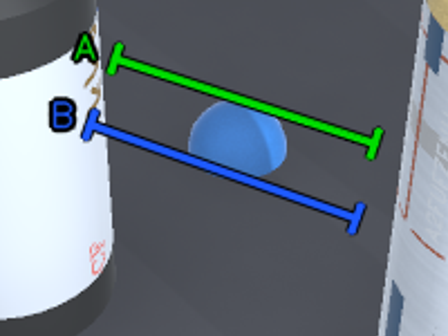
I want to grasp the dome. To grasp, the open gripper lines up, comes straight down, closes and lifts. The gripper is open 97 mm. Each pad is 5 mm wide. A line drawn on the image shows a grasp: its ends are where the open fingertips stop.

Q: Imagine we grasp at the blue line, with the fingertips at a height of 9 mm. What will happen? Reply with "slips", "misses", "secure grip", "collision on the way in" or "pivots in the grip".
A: misses
